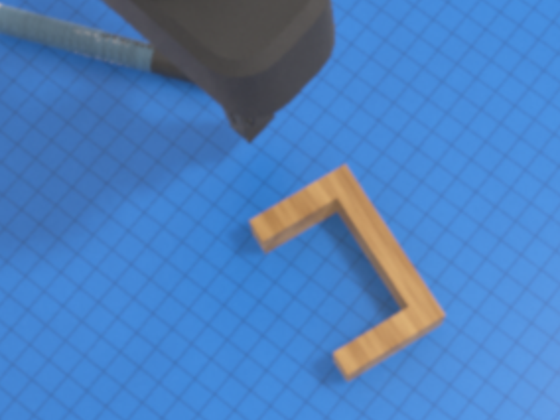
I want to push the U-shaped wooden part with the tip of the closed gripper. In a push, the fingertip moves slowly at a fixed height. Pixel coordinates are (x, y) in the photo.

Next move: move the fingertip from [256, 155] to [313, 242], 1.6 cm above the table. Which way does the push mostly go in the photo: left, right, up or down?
down

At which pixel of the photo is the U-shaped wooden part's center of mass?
[360, 264]

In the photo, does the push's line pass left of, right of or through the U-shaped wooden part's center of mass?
Left of it

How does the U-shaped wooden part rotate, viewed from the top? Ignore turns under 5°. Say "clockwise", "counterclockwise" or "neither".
counterclockwise
